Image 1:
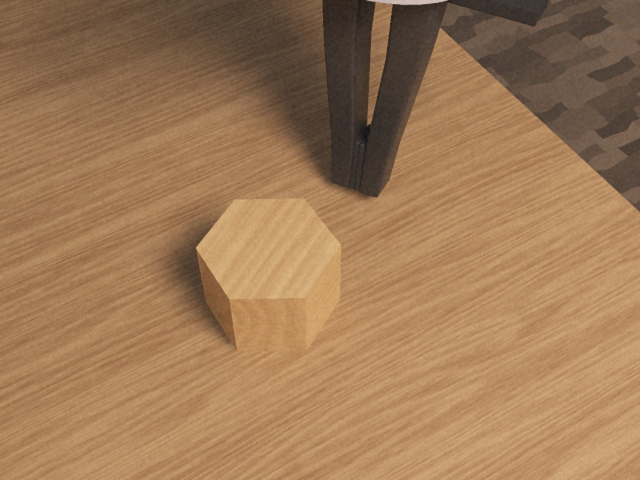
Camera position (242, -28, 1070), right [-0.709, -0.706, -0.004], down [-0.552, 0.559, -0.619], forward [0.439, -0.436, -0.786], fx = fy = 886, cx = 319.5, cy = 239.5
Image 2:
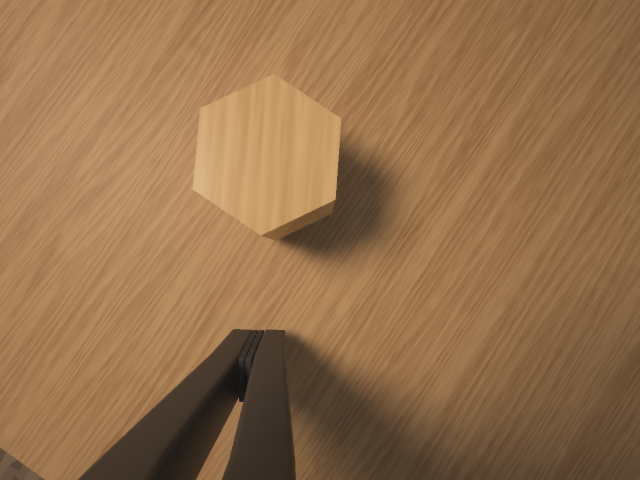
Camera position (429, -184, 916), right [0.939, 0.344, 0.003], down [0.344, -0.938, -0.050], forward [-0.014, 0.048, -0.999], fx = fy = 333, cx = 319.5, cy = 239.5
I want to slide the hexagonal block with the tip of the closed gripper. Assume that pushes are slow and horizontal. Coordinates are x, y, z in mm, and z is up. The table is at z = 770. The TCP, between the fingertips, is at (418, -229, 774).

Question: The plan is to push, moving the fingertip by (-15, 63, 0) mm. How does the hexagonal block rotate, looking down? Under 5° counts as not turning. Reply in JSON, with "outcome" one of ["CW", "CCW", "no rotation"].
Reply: {"outcome": "no rotation"}

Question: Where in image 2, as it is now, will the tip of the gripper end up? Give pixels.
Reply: (278, 195)

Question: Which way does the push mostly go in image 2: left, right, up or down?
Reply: up

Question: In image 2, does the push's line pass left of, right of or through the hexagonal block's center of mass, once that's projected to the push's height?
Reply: Through it
